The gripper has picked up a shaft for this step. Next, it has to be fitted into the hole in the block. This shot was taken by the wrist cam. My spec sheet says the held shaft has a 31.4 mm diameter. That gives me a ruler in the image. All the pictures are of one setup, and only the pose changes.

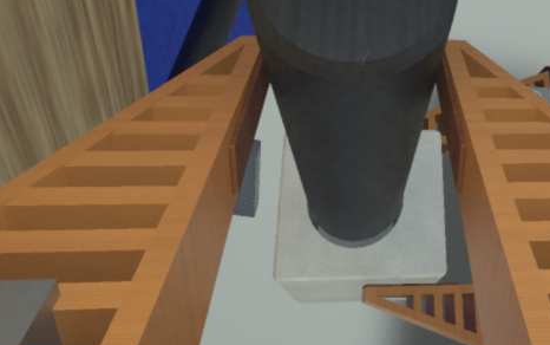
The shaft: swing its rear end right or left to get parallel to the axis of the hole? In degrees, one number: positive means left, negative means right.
0

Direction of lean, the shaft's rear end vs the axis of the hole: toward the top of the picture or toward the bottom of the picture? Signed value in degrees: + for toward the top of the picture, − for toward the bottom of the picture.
0

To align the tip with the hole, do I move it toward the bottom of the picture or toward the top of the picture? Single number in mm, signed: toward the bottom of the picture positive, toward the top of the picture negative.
0

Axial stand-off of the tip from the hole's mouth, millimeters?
Can't tell exactly when looking along the axis: roughly 0 to 13 mm. A side view would help.

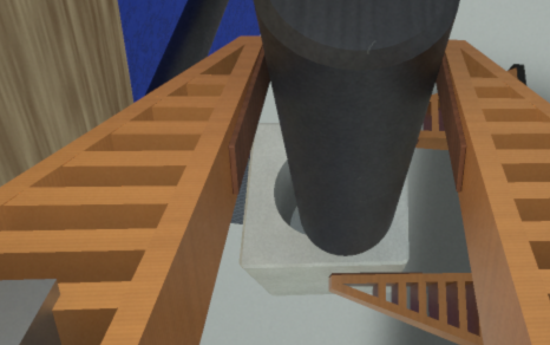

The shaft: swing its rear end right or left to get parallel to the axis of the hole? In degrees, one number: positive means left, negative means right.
+1

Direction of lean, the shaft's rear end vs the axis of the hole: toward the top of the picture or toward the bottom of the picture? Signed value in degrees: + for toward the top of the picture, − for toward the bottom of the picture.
+2

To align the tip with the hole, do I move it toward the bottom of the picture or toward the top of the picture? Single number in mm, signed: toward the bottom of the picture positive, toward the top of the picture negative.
-10

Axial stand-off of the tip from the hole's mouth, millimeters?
Can't tell exactly when looking along the axis: roughly 0 to 20 mm. A side view would help.

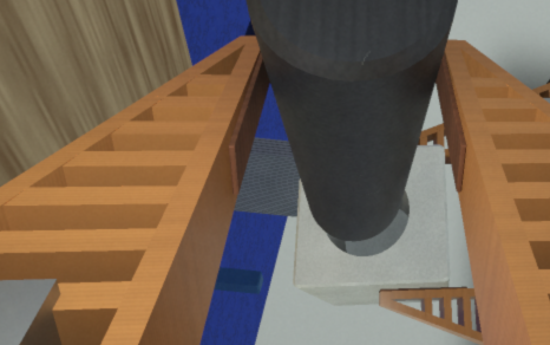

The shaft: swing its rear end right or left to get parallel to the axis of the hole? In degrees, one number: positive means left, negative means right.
+7

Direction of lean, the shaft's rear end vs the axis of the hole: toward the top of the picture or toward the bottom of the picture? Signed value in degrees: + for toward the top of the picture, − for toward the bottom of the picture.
0

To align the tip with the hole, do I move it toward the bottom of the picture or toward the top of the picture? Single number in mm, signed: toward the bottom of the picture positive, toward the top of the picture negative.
0

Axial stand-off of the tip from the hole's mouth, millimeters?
Can't tell exactly when looking along the axis: roughly 11 to 37 mm. A side view would help.

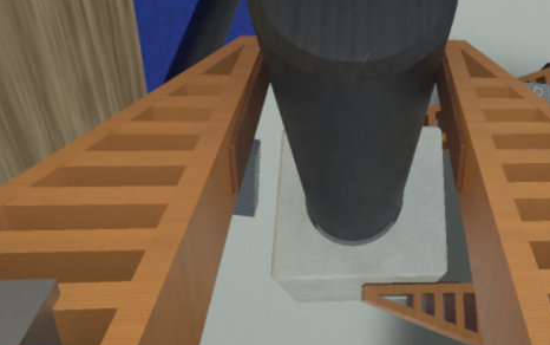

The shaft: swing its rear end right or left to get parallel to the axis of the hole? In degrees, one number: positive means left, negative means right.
0

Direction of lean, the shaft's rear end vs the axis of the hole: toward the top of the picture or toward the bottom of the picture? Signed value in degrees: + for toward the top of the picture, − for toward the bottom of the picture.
0

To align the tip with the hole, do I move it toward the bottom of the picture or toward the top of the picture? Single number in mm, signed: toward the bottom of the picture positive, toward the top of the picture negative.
0

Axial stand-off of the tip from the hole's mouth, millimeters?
Can't tell exactly when looking along the axis: roughly 0 to 9 mm. A side view would help.

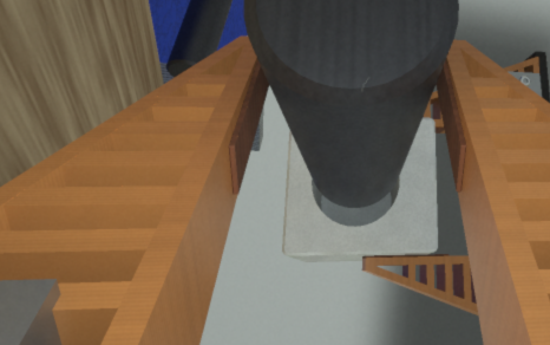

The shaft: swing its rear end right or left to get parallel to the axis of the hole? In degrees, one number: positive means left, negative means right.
0

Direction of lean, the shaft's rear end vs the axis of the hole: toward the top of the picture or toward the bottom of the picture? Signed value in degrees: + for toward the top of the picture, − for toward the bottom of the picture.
0

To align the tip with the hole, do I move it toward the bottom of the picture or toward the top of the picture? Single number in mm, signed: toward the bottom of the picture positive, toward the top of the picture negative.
+3

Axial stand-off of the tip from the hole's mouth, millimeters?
Can't tell exactly when looking along the axis: roughly 7 to 33 mm. A side view would help.

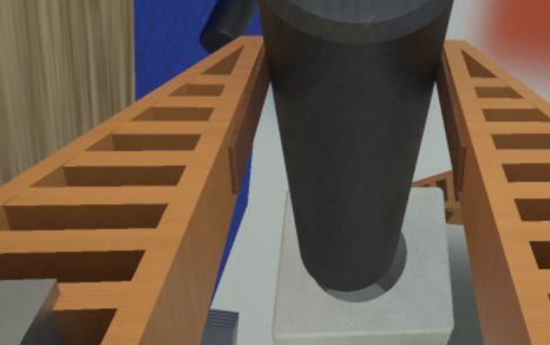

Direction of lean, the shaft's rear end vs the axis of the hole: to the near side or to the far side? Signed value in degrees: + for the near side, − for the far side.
+6

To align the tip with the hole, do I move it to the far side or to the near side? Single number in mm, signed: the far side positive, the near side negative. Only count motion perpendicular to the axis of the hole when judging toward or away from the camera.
+1
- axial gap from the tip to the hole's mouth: 11 mm

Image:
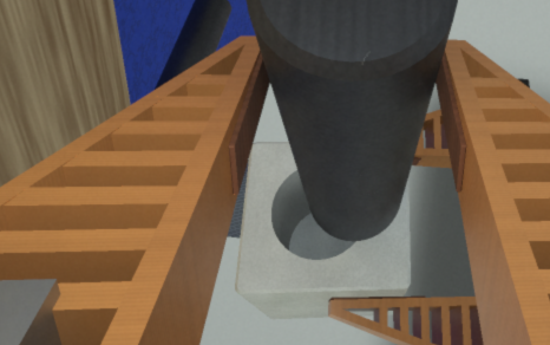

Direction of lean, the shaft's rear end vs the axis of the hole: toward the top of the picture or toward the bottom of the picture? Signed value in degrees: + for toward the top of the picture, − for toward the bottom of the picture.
-2

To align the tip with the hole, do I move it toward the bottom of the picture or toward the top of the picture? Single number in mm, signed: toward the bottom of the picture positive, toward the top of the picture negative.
+3

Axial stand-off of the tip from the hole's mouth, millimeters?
Can't tell exactly when looking along the axis: roughly 0 to 17 mm. A side view would help.

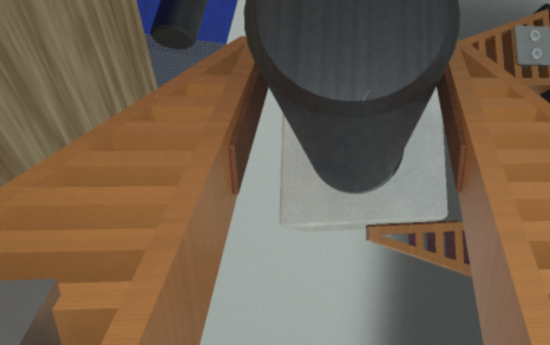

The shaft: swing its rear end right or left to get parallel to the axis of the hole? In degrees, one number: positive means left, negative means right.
0

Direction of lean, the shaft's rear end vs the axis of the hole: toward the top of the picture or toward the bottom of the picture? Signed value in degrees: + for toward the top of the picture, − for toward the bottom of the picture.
0

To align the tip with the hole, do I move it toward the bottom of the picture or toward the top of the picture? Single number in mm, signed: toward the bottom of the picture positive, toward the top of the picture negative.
-1

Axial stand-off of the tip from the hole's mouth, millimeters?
Can't tell exactly when looking along the axis: roughly 0 to 8 mm. A side view would help.
